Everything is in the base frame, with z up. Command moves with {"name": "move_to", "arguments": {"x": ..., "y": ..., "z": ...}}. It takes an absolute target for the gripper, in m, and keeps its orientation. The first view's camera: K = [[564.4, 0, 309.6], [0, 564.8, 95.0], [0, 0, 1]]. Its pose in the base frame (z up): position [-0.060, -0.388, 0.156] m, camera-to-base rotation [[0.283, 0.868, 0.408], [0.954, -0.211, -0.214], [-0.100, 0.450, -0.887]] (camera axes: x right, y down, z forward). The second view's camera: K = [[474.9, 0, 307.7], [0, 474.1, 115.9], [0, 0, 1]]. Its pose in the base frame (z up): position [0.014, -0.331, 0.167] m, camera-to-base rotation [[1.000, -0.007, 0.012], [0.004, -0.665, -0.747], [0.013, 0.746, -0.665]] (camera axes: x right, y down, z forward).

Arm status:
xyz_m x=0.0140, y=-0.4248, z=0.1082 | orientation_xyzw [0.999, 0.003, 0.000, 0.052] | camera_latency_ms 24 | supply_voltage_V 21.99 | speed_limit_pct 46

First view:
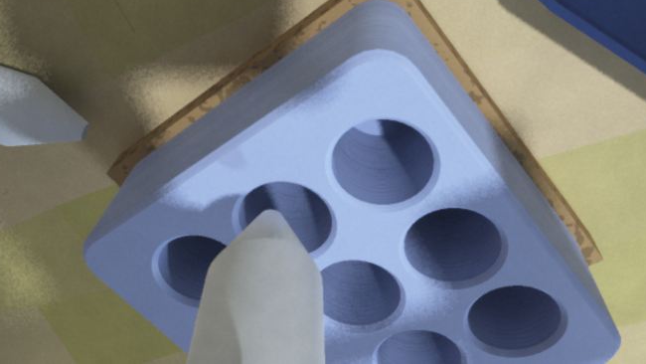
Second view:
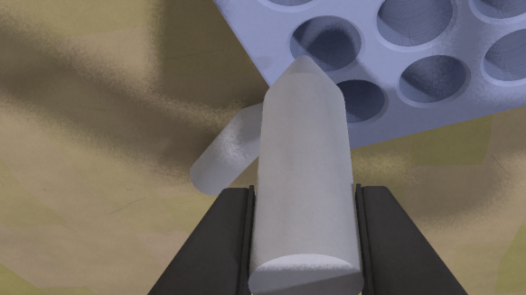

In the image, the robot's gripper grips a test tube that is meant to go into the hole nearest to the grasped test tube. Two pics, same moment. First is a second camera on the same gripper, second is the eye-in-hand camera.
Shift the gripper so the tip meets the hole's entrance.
{"name": "move_to", "arguments": {"x": 0.0211, "y": -0.4249, "z": 0.1012}}
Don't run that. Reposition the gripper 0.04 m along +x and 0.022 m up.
{"name": "move_to", "arguments": {"x": 0.0540, "y": -0.4248, "z": 0.1302}}
